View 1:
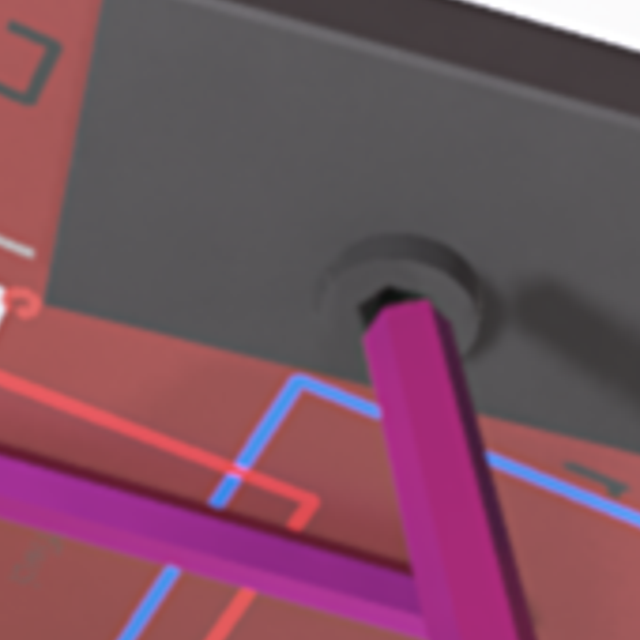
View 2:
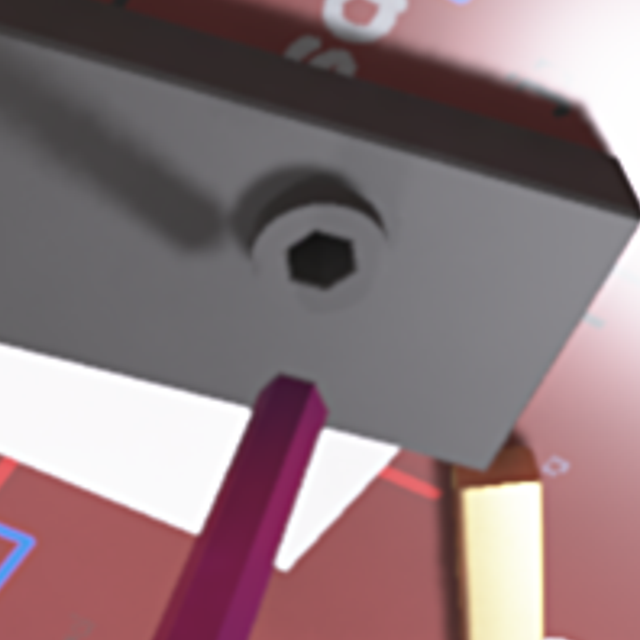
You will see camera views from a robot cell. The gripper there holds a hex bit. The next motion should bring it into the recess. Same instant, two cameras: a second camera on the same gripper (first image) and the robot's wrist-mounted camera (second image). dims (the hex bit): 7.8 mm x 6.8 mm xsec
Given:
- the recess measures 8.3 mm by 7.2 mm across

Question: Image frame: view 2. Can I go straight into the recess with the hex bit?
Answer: Not yet. Swing the hex bit's tail end 18° right and 9° to the far side, pivoting on its tip. Roll it 16° clockwise, as seen from its tail end. Move the hex bit 4.7 mm right and 9.2 mm to the near side. Then slide it straight in.
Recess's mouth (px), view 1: (399, 318)
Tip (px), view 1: (406, 326)
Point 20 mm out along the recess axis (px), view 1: (361, 484)
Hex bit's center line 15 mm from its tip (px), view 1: (440, 465)
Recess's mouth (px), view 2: (320, 260)
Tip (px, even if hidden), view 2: (294, 399)
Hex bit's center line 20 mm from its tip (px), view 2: (243, 531)
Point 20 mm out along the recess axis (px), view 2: (340, 394)
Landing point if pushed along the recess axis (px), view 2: (286, 328)
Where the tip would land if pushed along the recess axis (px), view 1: (425, 242)
